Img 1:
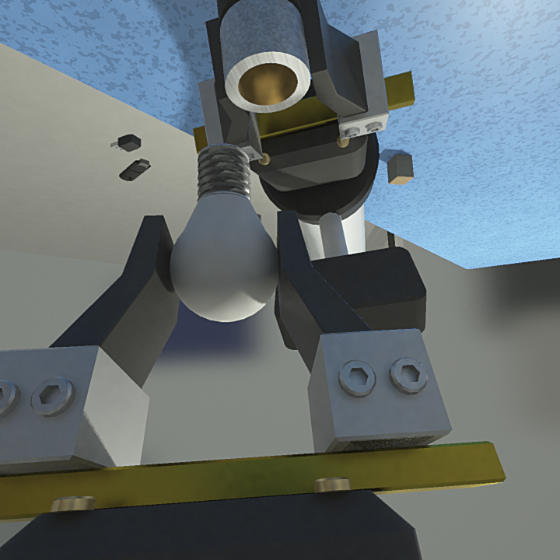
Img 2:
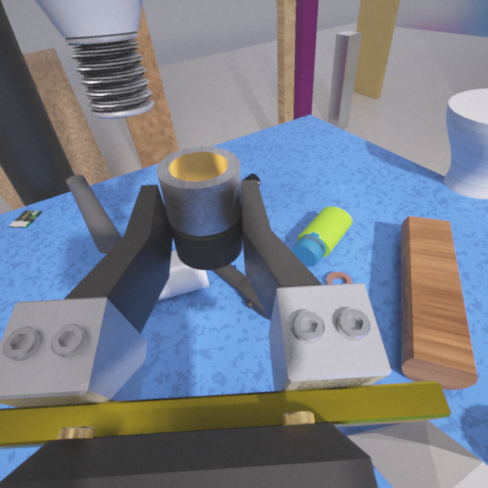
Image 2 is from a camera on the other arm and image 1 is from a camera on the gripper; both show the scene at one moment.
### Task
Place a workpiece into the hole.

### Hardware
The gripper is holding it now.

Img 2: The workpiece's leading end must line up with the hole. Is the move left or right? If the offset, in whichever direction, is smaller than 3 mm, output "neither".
Right
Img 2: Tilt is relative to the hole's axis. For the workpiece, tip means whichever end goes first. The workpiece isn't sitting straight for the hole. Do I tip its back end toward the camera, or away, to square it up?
Toward
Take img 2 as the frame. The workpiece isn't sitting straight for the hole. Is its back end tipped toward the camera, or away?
Away
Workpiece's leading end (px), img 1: (223, 158)
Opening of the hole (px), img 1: (268, 85)
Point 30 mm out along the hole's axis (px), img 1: (281, 196)
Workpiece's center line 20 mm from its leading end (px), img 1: (225, 228)
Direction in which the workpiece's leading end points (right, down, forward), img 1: [-0.05, -0.97, 0.22]
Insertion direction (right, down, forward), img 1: [-0.11, -0.98, 0.14]
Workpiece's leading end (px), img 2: (123, 110)
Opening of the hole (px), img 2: (198, 165)
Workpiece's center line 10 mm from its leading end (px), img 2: (108, 57)
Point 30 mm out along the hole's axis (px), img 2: (179, 25)
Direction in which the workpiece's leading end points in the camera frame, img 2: [0.06, 0.78, 0.62]
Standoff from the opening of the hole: 15 mm
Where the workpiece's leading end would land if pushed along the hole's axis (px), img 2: (141, 172)
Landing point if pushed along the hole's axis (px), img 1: (218, 105)
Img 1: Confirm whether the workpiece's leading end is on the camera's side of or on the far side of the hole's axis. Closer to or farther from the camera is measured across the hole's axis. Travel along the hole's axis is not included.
Far side
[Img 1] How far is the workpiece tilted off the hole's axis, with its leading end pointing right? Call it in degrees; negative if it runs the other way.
3
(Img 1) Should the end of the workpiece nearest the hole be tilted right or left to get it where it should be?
left
